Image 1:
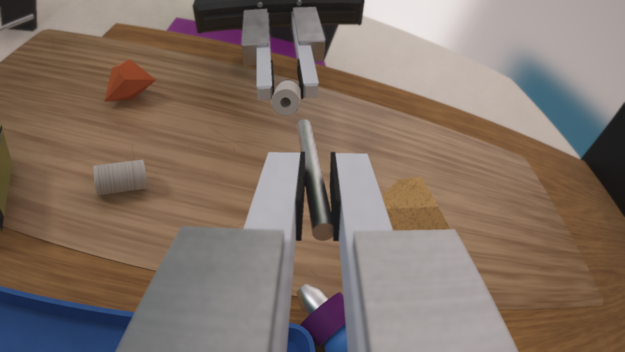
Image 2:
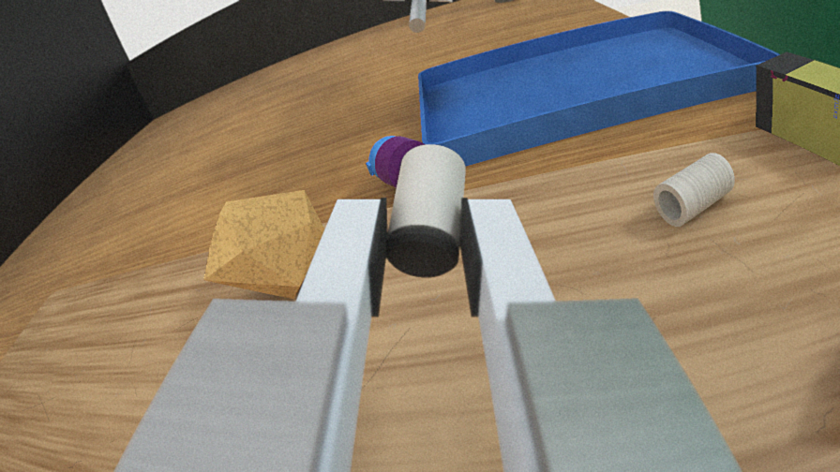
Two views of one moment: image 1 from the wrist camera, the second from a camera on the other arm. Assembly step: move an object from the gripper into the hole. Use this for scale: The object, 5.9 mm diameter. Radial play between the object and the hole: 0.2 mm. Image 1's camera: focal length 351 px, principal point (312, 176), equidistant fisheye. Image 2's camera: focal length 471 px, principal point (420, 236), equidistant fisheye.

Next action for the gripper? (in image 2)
Swing the object's tail end 4.2° right and 5.6° toward the camera, pivoting on its tip. Shift the object 13 mm right and 5 mm away from the camera. Then push it straight in.
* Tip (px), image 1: (303, 125)
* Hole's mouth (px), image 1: (285, 102)
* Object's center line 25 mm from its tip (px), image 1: (309, 154)
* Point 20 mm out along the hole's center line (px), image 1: (283, 111)
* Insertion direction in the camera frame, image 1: [-0.01, -0.45, 0.89]
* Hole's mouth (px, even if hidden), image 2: (433, 167)
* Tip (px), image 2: (417, 25)
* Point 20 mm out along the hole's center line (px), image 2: (439, 120)
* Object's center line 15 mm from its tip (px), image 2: (418, 11)
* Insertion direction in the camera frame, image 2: [-0.11, 0.80, -0.59]
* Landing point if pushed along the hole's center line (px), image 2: (386, 144)
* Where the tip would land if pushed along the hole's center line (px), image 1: (305, 90)
